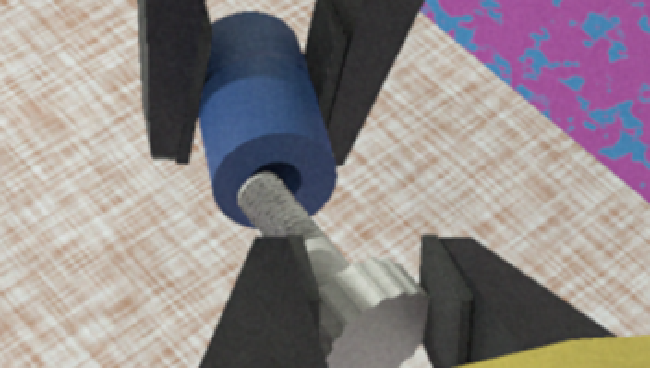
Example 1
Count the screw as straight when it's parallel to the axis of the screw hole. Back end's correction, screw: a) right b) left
b

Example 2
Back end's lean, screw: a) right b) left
a

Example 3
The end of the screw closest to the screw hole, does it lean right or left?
It leans left.

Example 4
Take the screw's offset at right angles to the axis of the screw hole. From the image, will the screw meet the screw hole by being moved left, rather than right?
No

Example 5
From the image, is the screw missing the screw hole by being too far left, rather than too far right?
Yes

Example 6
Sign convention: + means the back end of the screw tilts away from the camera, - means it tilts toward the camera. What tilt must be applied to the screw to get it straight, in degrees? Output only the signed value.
-7.4
